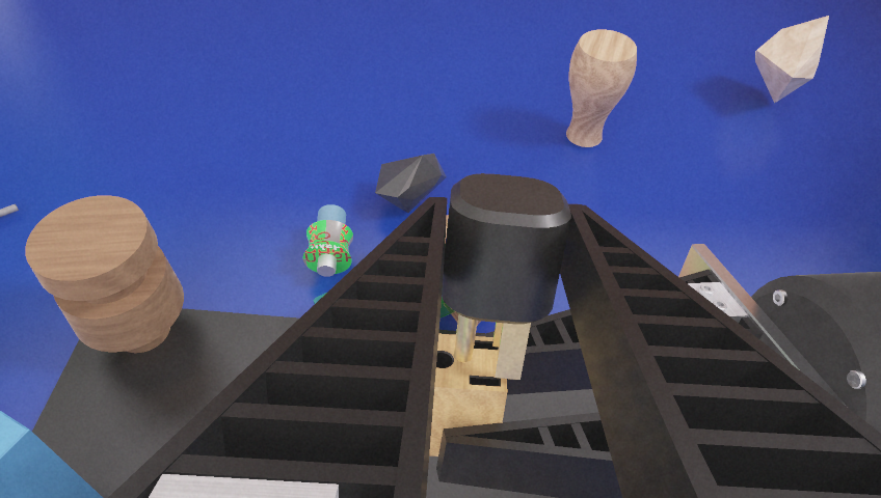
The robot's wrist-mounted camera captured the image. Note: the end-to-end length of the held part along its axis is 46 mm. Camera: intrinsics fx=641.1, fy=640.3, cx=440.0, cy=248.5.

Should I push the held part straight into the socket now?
Not yet. Tilt the held part's tail end 8° toward the camera, pivoting on its tip. Shift the held part 5 mm left. Then slide it straight in.
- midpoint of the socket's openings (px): [464, 360]
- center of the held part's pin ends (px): [485, 359]
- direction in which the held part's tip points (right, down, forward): [-0.09, 0.88, 0.47]
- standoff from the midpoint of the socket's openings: 1 mm
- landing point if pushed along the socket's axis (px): [485, 363]
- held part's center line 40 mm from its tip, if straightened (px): [503, 230]
